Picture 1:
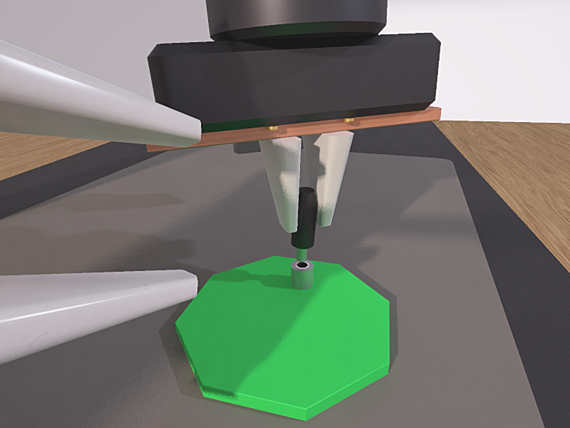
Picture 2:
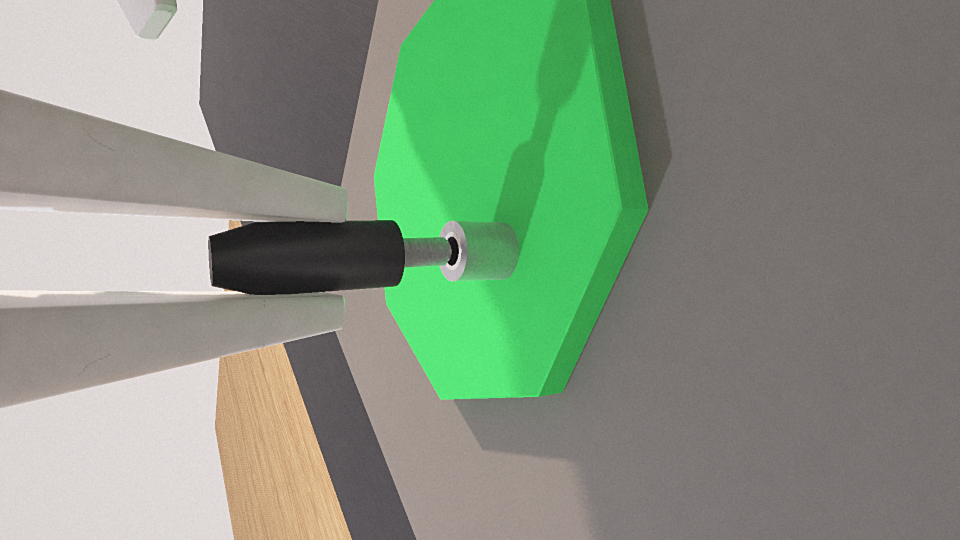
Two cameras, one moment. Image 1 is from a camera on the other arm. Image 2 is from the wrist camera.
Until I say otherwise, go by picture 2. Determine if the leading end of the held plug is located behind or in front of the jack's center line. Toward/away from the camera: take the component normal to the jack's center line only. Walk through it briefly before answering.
Picture 2: tip at [447, 251], jack at [451, 251]
Picture 1: tip at [301, 260], jack at [302, 265]
Let g be the gap along the axis, d the offset away from picture 2's camera, and s the offset downward in picture 2
s ≈ 0.0 mm
In picture 2 it looks 0.9 mm out along the axis: 0.87 g + 0.49 d = 0.9
In picture 1 it looks 2.5 mm out along the axis: 0.84 g - 0.51 d + 0.18 s = 2.5
Solving: g = 2.0 mm, d = -1.7 mm
=> in front
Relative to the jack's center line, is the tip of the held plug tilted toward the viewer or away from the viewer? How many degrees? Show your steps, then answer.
Tip at [447, 251]
30 mm back along its center line: [284, 258]
If it were straight, that would be at [286, 251]
The difference has a component of 2.4 px away from the viewer
At about 1.44 px/mm, that's 2.4 / 1.44 = 1.7 mm
Its rear end leans asin(1.7 / 30) = 3° that way, so its tip points toward the viewer
=> toward, 3 degrees
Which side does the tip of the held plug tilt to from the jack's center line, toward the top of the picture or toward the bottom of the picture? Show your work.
Tip at [447, 251]
30 mm back along its center line: [284, 258]
If it were straight, that would be at [286, 251]
The difference has a component of 6.9 px toward the bottom of the picture
At about 6.04 px/mm, that's 6.9 / 6.04 = 1.1 mm
Its rear end leans asin(1.1 / 30) = 2° that way, so its tip points toward the top of the picture
=> up
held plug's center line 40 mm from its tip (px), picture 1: [306, 192]
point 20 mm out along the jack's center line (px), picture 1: [302, 231]
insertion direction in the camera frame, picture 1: [0.01, 0.91, 0.41]
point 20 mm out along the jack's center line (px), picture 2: [353, 251]
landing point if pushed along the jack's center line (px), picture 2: [455, 251]
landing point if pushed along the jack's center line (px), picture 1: [301, 263]
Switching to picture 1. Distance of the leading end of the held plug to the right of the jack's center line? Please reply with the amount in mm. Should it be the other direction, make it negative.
-0.5
